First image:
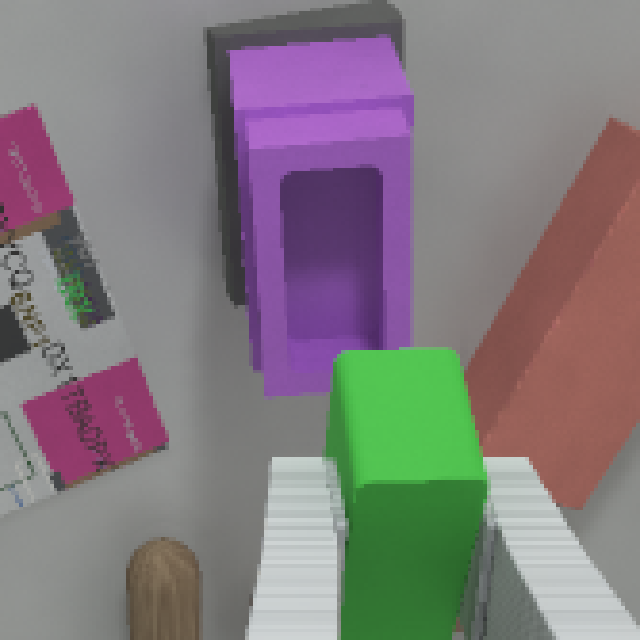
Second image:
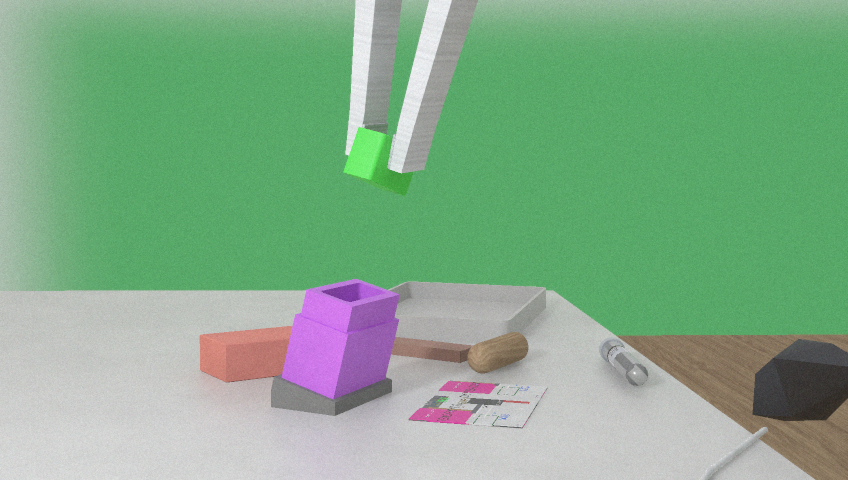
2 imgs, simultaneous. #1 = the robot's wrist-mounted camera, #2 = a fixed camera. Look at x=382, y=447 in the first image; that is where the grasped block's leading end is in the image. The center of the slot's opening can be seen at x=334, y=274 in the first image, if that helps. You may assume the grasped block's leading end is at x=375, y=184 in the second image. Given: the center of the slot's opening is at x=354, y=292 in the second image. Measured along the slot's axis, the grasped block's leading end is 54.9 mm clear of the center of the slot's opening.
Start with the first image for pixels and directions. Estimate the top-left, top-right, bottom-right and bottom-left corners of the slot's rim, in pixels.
x=278, y=173, x=383, y=164, x=384, y=367, x=289, y=374

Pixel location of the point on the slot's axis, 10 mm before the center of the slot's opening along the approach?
x=339, y=301

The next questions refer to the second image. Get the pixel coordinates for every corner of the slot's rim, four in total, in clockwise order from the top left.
x=319, y=291, x=359, y=282, x=387, y=292, x=349, y=302

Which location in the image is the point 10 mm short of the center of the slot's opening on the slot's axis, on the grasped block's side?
x=358, y=273

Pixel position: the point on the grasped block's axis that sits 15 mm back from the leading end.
x=384, y=155

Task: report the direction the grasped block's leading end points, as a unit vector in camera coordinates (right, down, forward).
[-0.32, 0.95, -0.03]

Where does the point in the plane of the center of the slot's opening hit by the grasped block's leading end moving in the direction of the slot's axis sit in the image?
x=351, y=290

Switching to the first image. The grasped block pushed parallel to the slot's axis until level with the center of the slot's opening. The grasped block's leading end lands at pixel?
x=345, y=273

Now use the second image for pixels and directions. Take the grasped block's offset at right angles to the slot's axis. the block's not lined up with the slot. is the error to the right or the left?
to the left

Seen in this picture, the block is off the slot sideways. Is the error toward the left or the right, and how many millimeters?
Toward the left, 2 mm

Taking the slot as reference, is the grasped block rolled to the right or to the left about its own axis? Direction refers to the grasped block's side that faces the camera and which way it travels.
Left

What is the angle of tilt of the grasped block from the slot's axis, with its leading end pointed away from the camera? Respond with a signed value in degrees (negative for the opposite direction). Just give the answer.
-13

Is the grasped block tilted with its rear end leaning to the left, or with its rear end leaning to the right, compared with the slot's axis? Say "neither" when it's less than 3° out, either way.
Right

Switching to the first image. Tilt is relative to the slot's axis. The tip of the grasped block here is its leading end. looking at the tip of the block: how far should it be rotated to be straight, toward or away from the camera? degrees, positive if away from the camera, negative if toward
+14°

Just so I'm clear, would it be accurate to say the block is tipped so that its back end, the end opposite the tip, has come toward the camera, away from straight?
No
